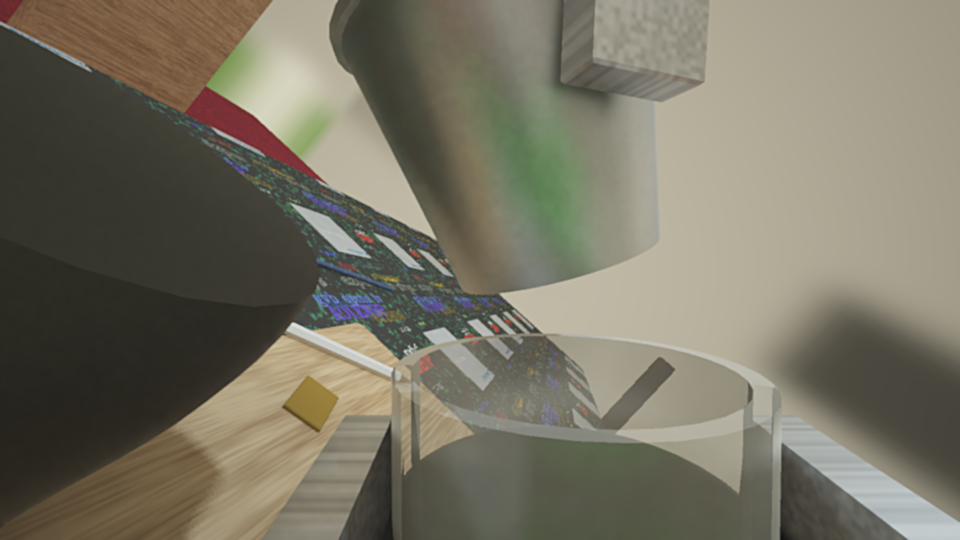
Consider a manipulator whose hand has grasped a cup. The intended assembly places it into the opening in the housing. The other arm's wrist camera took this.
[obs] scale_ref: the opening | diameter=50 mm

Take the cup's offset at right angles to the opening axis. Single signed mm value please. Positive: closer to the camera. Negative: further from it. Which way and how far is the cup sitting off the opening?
-23
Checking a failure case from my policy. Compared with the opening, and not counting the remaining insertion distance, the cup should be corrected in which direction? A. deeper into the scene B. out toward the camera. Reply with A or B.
B
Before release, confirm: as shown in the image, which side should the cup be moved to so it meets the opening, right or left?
Right
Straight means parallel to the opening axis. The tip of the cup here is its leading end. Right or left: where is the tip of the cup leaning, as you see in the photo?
right
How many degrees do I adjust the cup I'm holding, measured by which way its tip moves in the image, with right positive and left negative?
-15°
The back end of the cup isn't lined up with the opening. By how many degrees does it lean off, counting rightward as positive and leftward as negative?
-15°
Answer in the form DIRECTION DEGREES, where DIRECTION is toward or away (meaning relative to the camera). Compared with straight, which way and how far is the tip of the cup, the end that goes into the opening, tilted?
away 10
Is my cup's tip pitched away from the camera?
Yes.
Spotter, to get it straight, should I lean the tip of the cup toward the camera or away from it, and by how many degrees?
Toward the camera, 10°
